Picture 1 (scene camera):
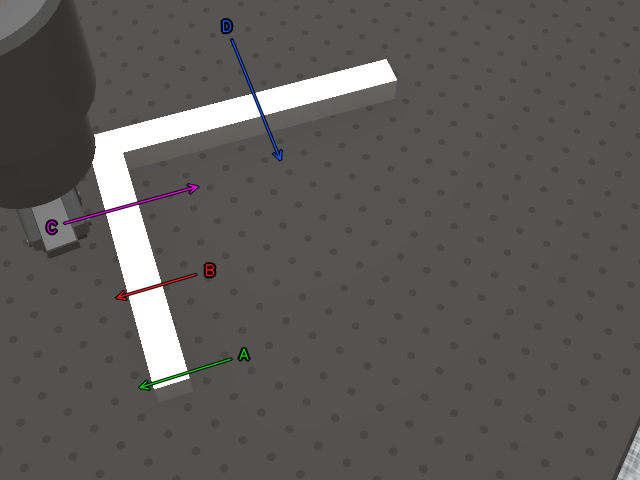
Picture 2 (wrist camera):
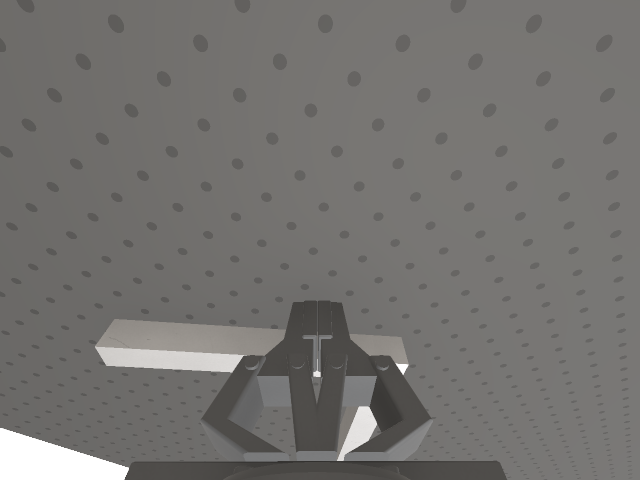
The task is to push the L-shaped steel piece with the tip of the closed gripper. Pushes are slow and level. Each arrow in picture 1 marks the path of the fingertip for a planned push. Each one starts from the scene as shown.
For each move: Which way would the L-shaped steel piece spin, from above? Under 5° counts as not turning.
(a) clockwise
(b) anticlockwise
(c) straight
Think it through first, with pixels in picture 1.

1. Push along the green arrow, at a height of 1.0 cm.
Center of mass: (201, 180)
Path: (230, 359) to (140, 387)
Looking along the push, its line passes 10.0 cm left of the center of mass.
Pushing on the left turns it clockwise.
Answer: a

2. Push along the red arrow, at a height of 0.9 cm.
Center of mass: (201, 180)
Path: (195, 274) to (117, 297)
Looking along the push, its line passes 5.3 cm left of the center of mass.
Pushing on the left turns it clockwise.
Answer: a

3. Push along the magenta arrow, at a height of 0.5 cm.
Center of mass: (201, 180)
Path: (64, 223) to (197, 186)
Looking along the push, its line passes 0.1 cm right of the center of mass.
That leaves almost no lever to turn it.
Answer: c
